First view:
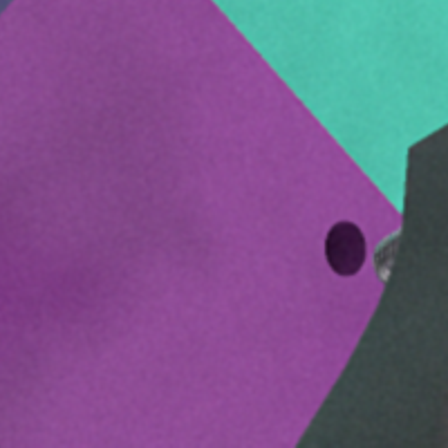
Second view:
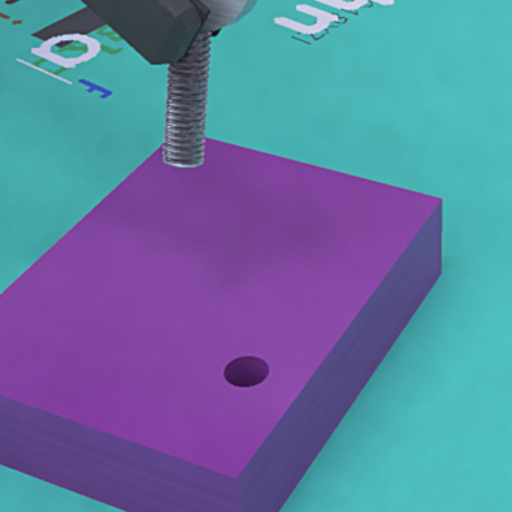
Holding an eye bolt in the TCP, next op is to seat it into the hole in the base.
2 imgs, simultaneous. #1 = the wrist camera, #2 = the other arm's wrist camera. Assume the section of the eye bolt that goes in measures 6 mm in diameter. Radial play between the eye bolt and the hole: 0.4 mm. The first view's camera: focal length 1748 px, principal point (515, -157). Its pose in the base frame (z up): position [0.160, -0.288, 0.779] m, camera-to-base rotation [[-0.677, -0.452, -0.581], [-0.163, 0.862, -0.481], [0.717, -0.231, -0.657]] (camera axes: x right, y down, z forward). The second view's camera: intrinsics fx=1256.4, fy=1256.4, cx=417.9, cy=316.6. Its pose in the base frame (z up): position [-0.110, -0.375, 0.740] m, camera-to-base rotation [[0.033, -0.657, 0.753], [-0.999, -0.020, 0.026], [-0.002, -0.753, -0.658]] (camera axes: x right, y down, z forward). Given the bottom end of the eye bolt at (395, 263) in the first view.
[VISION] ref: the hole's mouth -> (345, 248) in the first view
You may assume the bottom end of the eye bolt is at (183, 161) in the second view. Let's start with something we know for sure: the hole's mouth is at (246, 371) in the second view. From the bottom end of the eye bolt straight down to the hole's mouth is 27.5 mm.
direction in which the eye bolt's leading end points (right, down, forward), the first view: [-0.52, 0.45, 0.72]
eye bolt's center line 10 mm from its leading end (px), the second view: (186, 94)
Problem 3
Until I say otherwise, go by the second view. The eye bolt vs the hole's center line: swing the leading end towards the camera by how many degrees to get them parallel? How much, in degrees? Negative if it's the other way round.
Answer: -14
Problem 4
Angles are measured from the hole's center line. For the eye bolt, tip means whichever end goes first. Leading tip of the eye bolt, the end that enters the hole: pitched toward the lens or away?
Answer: Toward the lens
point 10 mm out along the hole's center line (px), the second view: (240, 321)
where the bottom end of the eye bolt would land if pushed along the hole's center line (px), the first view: (236, 280)
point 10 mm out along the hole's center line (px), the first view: (400, 241)
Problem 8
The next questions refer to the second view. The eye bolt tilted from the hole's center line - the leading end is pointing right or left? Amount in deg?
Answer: 11° left
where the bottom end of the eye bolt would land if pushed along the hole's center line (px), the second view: (204, 305)
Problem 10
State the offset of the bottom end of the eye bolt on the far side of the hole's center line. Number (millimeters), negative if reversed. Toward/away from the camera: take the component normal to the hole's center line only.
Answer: 16
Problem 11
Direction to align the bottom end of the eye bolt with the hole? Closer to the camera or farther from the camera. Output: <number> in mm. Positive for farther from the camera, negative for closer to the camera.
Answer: -16
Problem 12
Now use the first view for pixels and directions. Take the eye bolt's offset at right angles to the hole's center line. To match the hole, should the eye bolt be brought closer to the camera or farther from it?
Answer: Farther
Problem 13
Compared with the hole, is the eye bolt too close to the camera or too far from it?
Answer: Too close
